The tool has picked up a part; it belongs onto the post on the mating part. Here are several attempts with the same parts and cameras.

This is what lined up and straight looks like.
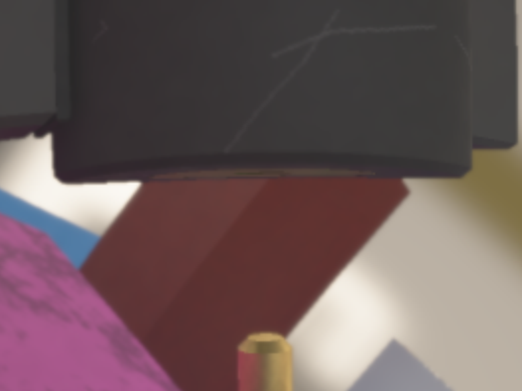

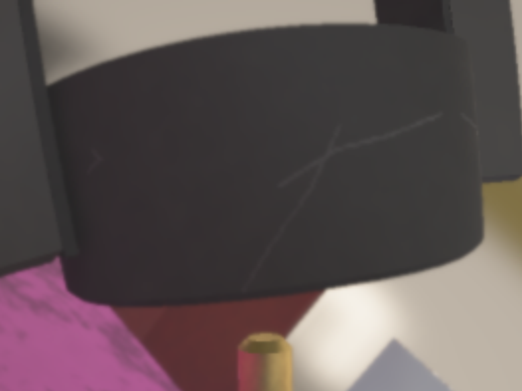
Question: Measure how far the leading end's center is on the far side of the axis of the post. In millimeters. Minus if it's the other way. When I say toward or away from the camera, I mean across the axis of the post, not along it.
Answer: -1.8
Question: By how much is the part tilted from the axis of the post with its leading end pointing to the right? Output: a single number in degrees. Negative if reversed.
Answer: 7

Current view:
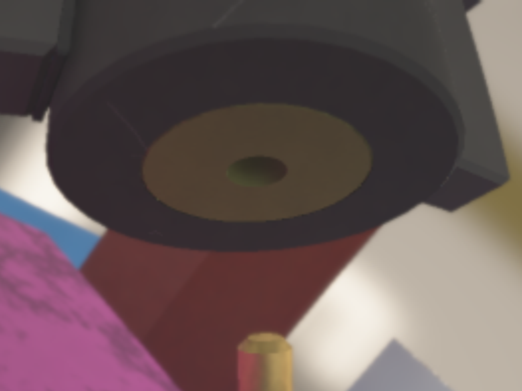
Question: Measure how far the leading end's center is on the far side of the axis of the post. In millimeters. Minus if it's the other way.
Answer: -1.1
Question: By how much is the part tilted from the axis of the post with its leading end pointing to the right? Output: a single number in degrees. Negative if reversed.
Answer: 2
